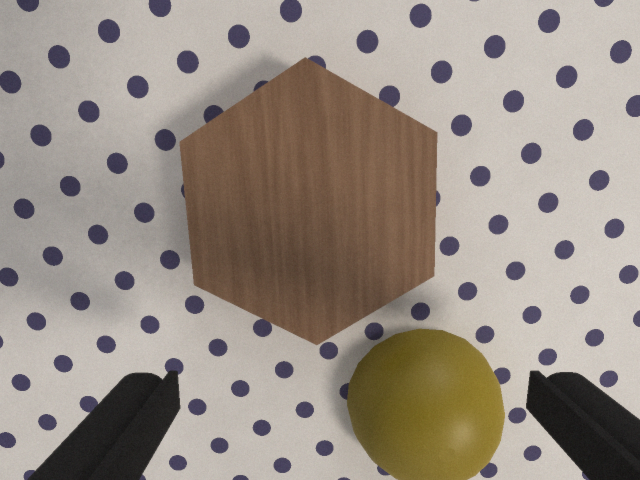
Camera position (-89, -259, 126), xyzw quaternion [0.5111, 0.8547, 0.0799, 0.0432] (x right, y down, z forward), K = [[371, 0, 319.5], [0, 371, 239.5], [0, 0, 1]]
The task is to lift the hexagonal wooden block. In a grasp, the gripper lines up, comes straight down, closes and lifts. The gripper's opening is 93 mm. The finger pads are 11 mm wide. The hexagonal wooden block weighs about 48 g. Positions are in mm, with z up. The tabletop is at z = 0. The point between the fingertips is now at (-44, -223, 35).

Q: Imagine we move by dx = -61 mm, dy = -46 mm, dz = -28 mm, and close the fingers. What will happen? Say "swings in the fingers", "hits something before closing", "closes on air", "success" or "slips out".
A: slips out

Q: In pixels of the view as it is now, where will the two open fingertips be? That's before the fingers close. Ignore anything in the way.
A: (156, 108) and (462, 110)

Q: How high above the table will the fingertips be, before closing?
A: 7 mm
